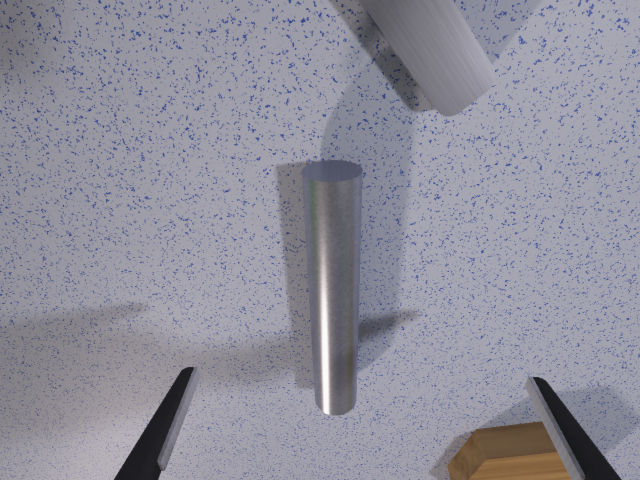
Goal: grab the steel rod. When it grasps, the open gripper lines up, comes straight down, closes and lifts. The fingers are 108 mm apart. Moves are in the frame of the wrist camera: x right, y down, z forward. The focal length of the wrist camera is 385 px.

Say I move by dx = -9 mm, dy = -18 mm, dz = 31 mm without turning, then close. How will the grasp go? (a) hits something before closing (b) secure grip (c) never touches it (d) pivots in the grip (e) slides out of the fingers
b

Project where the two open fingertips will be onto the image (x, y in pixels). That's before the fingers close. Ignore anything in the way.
(200, 302) and (462, 309)
